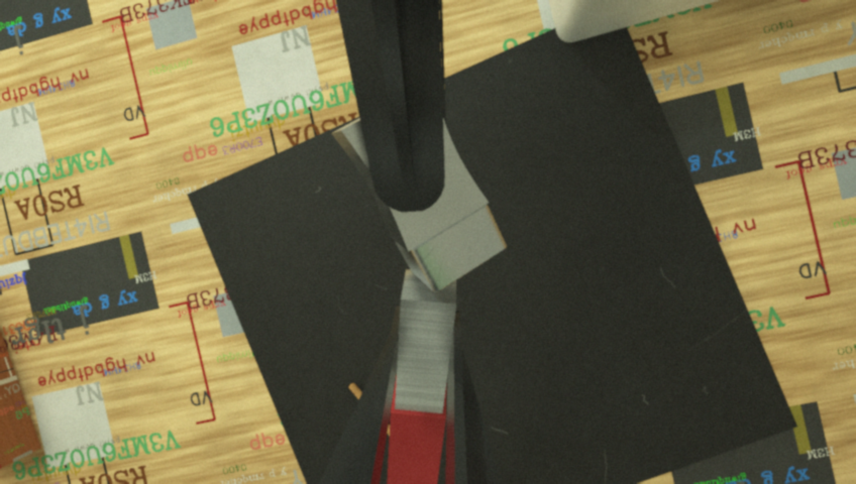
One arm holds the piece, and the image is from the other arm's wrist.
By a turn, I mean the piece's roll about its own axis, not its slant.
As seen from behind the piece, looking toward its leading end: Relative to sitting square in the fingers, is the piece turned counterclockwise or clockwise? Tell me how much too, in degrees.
counterclockwise, 26 degrees
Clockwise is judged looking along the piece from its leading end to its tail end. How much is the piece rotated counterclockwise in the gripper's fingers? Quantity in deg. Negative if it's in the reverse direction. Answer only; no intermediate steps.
-26
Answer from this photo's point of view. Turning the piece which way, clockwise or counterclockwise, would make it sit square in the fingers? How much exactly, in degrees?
clockwise, 26 degrees
